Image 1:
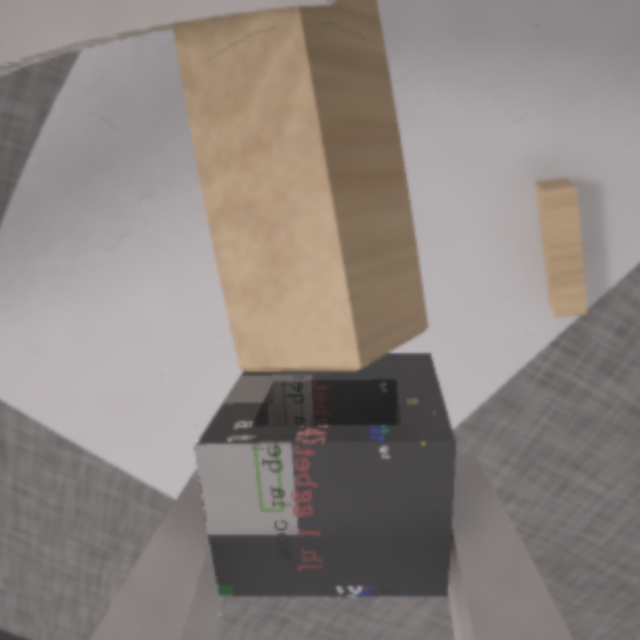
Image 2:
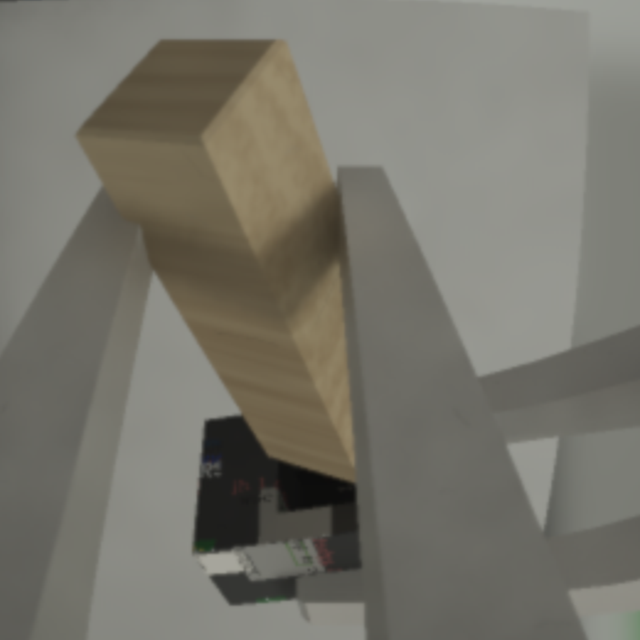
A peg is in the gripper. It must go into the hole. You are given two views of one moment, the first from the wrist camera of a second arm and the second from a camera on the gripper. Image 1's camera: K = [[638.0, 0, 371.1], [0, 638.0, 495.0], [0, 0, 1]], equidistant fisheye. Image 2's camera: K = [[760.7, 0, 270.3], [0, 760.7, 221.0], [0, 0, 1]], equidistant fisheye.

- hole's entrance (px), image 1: (330, 400)
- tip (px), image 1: (337, 351)
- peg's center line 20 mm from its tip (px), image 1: (312, 214)
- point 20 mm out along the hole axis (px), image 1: (325, 272)
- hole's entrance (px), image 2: (327, 463)
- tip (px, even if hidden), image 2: (336, 428)
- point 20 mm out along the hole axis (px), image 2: (304, 401)
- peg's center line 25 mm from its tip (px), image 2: (303, 356)
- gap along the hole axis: 9 mm
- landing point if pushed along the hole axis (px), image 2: (345, 454)
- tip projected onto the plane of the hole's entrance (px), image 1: (339, 408)
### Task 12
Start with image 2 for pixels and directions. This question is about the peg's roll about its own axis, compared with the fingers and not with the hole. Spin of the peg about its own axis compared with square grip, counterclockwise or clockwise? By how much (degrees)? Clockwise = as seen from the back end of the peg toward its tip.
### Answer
26.6 degrees clockwise
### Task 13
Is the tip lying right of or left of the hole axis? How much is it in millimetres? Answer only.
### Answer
4 mm right
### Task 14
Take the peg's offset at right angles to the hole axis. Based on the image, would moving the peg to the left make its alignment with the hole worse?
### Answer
No
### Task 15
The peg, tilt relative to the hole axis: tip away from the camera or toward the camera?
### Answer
away
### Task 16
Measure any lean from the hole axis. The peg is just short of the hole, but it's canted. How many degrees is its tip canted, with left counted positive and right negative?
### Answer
-3.5°
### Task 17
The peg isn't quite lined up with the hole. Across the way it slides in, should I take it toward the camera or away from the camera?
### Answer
toward
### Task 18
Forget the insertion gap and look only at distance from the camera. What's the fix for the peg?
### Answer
Move it toward the camera.
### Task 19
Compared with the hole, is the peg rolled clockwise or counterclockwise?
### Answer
clockwise
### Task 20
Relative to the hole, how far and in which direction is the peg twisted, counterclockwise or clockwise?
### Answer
It's twisted 28.9° clockwise.
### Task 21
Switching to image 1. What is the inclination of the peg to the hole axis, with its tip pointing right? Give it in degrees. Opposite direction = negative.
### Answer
8.0
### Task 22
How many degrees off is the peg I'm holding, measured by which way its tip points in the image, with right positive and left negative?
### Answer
8.0°
